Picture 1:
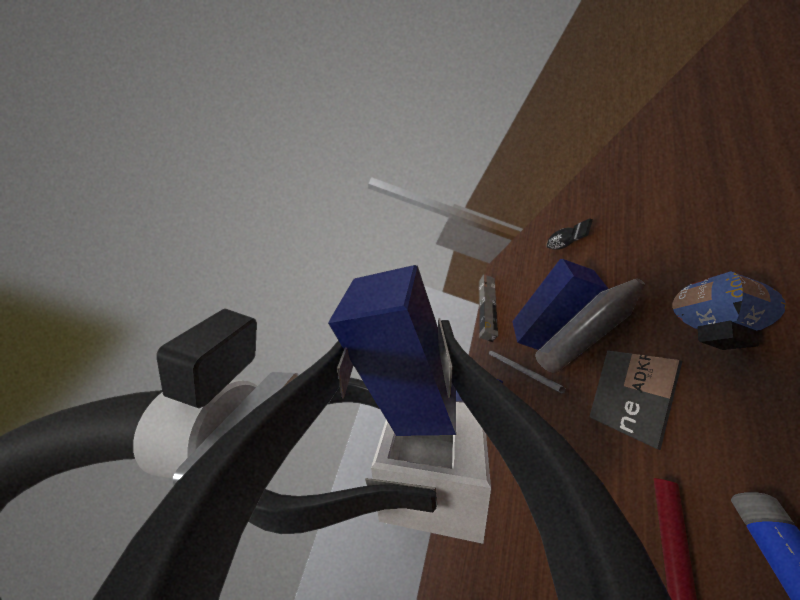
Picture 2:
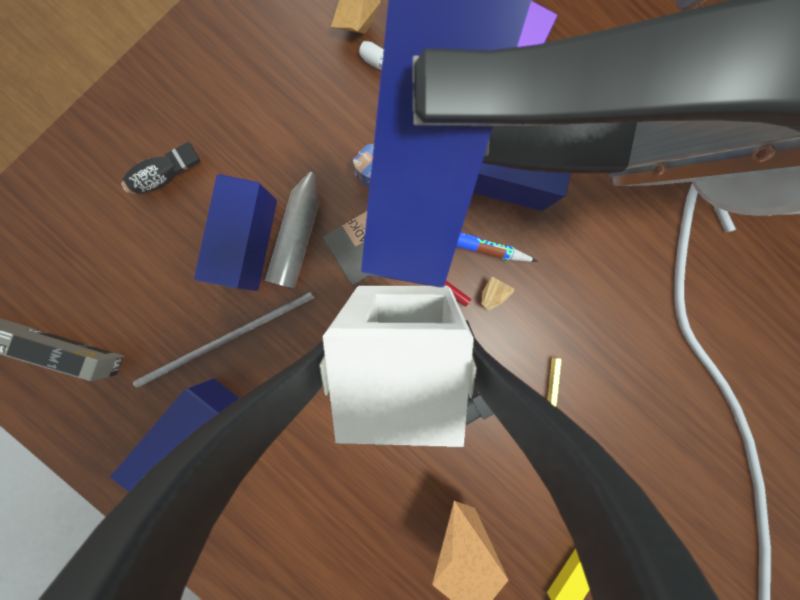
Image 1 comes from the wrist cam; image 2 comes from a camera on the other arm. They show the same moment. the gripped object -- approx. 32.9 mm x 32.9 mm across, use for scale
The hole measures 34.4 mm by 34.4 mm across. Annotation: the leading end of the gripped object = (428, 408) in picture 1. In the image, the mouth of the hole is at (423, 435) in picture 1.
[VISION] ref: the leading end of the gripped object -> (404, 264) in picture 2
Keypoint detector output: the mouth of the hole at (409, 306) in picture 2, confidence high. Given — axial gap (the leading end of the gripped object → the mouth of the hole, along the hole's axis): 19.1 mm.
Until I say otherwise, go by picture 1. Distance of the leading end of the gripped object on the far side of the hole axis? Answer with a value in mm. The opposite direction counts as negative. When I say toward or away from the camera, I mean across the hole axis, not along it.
+2
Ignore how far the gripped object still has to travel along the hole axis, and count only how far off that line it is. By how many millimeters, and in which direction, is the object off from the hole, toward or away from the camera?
2 mm away from the camera
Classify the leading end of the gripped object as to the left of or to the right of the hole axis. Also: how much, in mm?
right, 3 mm
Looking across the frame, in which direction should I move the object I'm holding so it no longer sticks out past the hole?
To the left.
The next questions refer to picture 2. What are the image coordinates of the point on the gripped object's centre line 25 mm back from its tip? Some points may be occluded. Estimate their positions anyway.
(415, 207)
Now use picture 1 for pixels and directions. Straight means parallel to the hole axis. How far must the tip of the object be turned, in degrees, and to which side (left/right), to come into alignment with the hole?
15 degrees, left
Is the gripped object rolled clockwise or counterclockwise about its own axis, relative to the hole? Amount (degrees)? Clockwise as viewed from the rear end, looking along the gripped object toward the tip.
0 deg
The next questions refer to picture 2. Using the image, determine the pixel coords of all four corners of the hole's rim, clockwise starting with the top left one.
(376, 295), (443, 295), (452, 322), (366, 321)
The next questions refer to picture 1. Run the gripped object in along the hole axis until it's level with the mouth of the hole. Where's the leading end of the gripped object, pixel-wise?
(428, 432)
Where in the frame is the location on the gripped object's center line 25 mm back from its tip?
(415, 381)
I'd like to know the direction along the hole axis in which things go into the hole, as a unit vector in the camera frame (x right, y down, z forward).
[0.05, 0.91, 0.42]
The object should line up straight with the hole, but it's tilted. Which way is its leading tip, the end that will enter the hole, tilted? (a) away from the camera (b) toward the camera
a
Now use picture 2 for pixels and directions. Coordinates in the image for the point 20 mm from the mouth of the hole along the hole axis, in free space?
(409, 263)
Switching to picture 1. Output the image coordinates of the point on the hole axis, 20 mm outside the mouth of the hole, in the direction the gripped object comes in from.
(423, 410)
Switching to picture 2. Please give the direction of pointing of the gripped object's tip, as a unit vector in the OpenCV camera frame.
[-0.17, 0.82, 0.55]
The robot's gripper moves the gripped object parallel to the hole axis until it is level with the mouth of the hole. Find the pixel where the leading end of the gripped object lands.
(404, 304)
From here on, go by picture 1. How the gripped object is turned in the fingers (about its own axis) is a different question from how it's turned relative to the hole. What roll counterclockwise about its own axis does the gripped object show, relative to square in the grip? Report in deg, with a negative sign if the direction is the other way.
-9
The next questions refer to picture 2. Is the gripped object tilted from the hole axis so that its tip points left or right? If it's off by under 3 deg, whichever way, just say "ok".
left
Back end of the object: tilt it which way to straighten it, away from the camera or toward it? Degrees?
Away from the camera, 14°
